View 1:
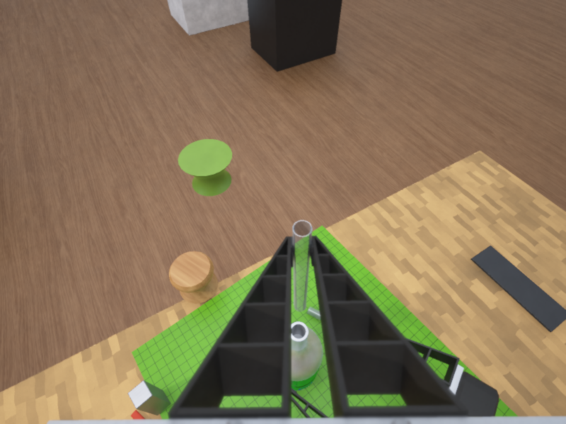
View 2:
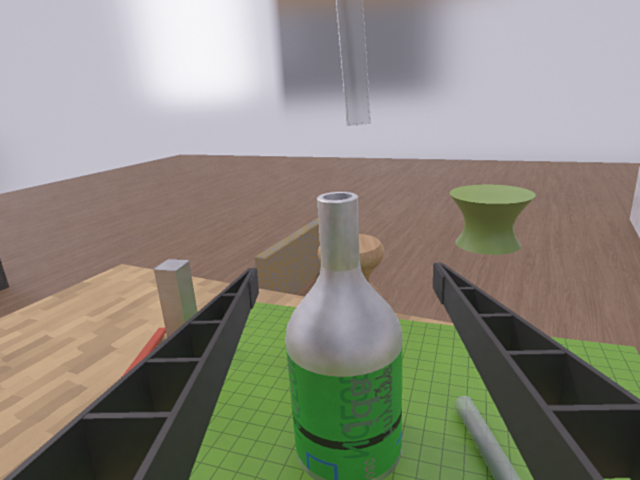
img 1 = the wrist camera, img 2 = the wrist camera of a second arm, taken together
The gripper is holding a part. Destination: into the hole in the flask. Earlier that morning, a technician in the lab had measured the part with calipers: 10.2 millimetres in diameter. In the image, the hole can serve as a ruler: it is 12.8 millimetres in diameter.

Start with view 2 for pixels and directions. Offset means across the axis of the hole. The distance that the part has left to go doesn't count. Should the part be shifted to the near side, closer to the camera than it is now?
Yes
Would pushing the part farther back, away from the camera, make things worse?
Yes
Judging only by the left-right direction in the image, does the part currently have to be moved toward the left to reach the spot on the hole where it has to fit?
Yes
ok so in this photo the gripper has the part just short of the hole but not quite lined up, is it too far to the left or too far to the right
too far to the right
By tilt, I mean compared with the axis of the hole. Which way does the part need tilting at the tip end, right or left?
Left
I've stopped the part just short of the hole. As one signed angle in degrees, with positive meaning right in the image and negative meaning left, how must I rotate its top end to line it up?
3°
